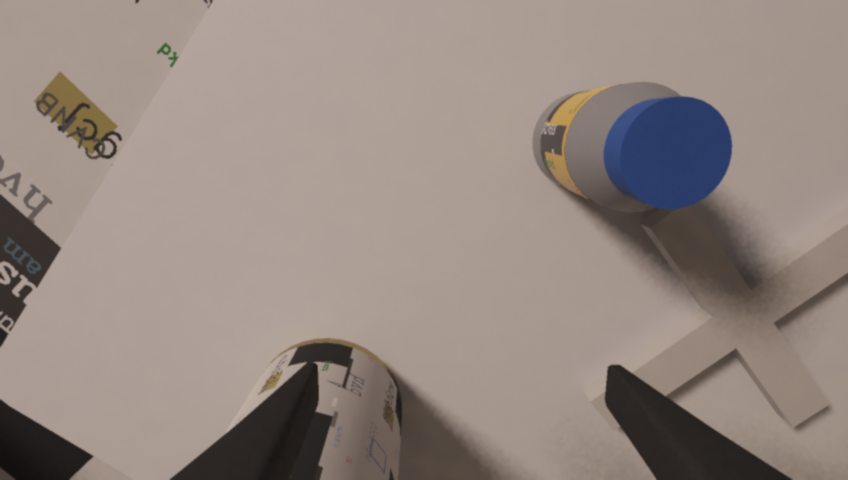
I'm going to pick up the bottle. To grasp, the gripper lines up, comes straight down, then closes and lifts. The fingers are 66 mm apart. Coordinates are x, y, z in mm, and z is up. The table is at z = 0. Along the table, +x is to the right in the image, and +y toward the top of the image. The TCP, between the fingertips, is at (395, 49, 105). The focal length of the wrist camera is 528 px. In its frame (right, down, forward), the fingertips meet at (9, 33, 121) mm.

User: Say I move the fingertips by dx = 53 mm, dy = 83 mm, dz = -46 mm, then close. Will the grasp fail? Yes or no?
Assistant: Yes
